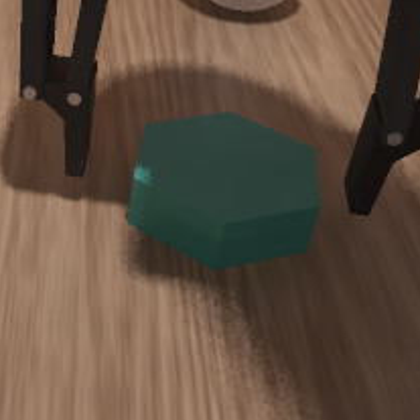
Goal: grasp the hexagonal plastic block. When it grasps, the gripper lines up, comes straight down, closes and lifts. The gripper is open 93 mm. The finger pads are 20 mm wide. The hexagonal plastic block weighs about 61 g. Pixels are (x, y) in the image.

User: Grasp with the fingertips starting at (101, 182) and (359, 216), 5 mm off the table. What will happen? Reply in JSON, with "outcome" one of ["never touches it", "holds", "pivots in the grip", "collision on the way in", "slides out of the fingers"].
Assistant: {"outcome": "holds"}
